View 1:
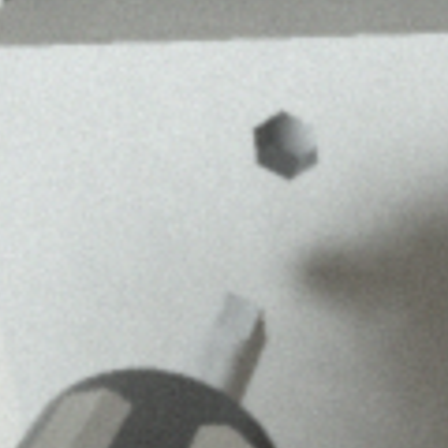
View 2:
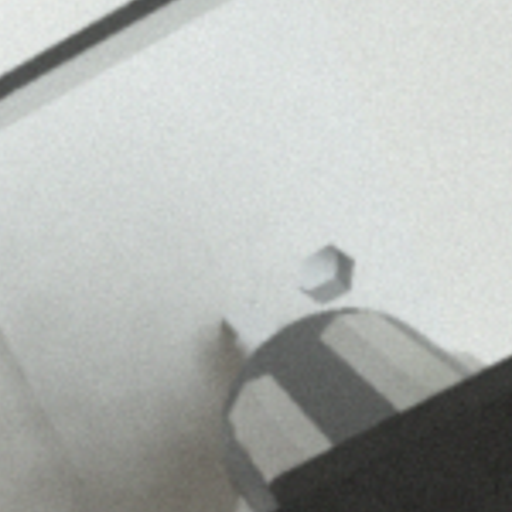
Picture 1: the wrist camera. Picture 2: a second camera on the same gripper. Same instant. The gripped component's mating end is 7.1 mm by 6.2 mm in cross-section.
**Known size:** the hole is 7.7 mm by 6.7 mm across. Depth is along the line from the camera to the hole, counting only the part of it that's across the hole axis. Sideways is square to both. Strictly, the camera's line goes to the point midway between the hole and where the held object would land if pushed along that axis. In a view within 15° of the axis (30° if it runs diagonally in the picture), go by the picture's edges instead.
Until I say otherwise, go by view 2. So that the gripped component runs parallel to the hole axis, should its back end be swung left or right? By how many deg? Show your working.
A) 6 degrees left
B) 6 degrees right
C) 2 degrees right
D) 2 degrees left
Tip at [246, 329]
30 mm back along its center line: [311, 399]
If it were straight, that would be at [300, 404]
The difference has a component of 10.2 px right
At about 10.16 px/mm, that's 10.2 / 10.16 = 1.0 mm
Its back end leans asin(1.0 / 30) = 2° that way, so its tip points left
Answer: D
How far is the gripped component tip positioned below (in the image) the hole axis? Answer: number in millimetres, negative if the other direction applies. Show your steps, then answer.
Tip at [246, 329], hole at [326, 274]
Gap along the axis ≈ 17.9 mm
Pushed straight in, it lands at [220, 294]
Its miss has a component of 19.2 px toward the bottom of the picture
Scale that way ≈ 8.04 px/mm
Offset = 19.2 / 8.04 = 2.4 mm
Answer: 2.4
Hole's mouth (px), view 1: [285, 145]
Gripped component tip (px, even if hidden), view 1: [234, 324]
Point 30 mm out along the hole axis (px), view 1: [241, 241]
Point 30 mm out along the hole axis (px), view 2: [389, 333]
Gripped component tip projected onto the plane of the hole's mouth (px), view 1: [261, 261]
